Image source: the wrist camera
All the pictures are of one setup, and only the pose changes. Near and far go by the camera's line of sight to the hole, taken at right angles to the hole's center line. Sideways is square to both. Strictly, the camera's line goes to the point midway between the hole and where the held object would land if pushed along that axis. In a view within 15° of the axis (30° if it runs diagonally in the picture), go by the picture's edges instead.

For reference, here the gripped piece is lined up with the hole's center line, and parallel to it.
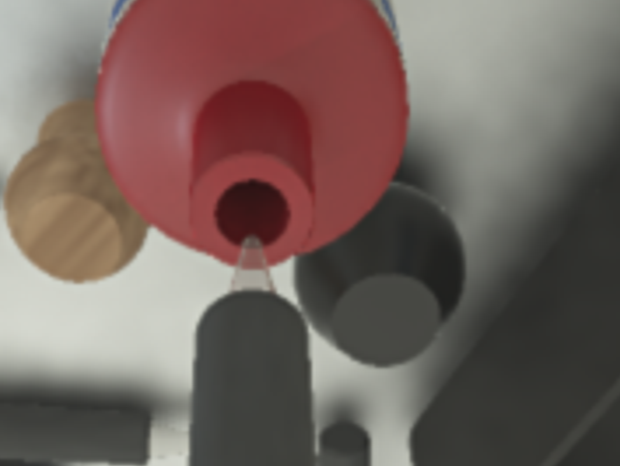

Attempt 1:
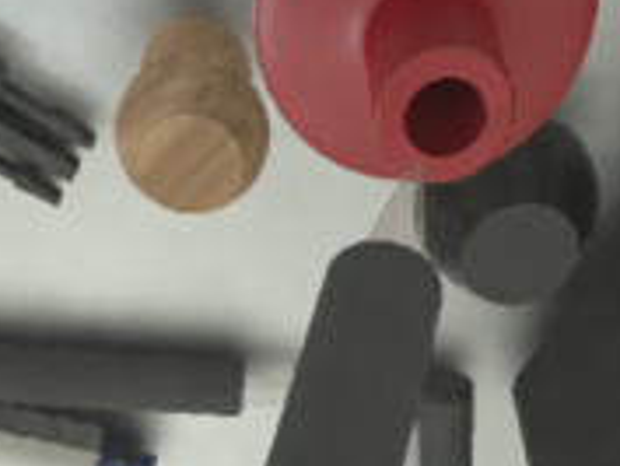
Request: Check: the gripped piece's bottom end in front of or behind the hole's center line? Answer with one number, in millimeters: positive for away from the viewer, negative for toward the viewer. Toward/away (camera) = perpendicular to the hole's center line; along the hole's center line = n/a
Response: 2.9

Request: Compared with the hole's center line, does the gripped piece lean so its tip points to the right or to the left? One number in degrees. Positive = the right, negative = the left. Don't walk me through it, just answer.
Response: 16

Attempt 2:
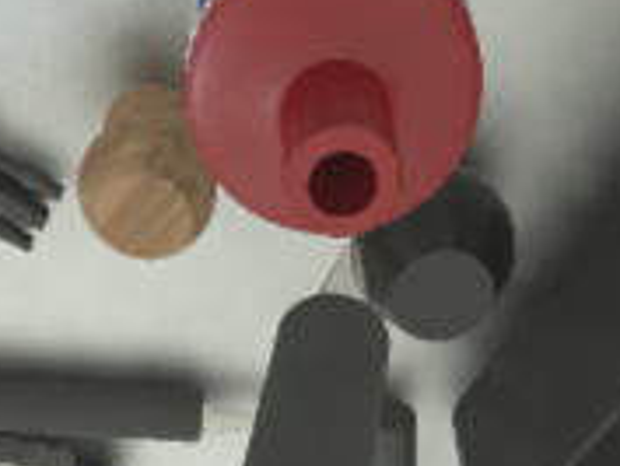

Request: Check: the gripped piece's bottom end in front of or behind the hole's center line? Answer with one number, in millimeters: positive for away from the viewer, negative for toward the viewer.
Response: -1.9

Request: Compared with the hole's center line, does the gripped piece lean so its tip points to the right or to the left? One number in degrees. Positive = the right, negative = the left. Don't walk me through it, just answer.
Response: 9

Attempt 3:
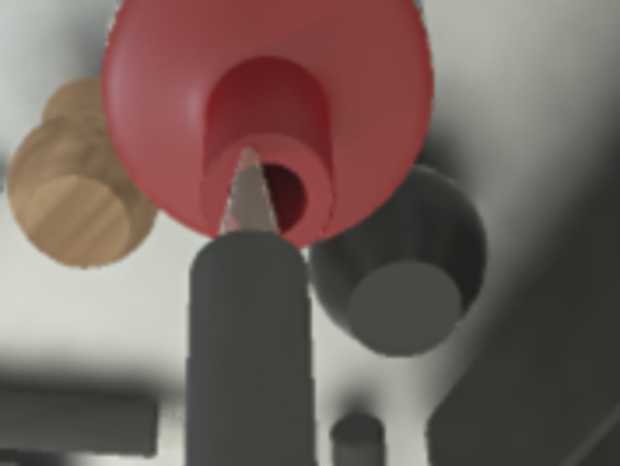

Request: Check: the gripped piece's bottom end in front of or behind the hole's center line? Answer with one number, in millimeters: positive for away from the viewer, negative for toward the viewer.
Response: -6.2

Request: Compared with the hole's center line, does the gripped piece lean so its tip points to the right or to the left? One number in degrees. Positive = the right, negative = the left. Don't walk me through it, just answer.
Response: -1

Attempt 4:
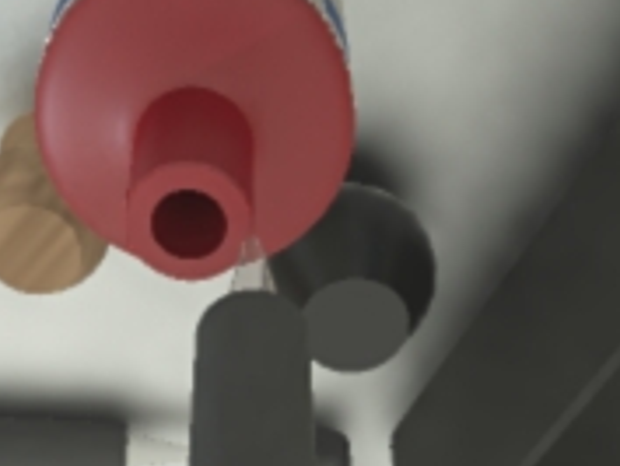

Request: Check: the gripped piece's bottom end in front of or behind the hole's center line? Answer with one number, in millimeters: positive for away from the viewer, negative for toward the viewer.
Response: 0.7

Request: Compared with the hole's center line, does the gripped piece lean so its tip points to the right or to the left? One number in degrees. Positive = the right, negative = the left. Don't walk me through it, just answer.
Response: 0

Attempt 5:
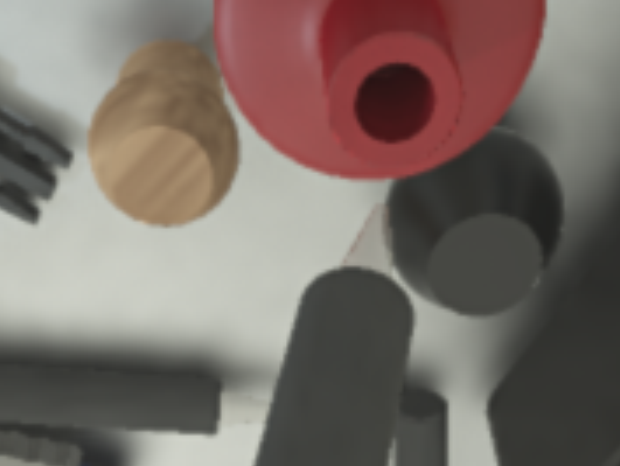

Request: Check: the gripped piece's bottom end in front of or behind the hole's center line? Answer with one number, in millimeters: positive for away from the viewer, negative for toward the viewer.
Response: 8.9

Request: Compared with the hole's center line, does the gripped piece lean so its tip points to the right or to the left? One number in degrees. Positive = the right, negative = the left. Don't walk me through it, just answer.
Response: 12

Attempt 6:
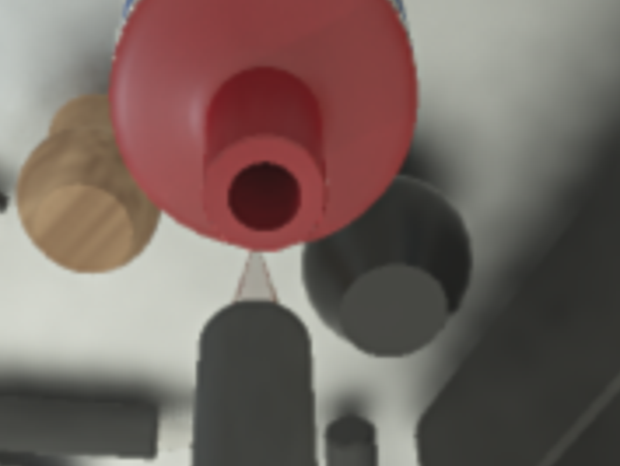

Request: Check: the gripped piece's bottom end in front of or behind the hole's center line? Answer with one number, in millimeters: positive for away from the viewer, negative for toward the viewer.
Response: 2.3

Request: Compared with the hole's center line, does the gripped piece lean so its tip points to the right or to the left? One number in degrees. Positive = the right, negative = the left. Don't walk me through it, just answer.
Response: 0

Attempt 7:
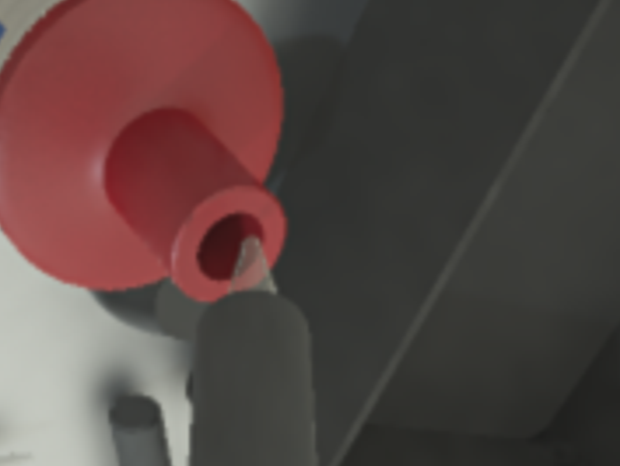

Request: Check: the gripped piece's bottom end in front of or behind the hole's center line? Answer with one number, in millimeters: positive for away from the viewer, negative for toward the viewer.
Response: -0.7

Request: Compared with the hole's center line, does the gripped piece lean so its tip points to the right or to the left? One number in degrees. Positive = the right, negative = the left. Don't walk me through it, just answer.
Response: 21
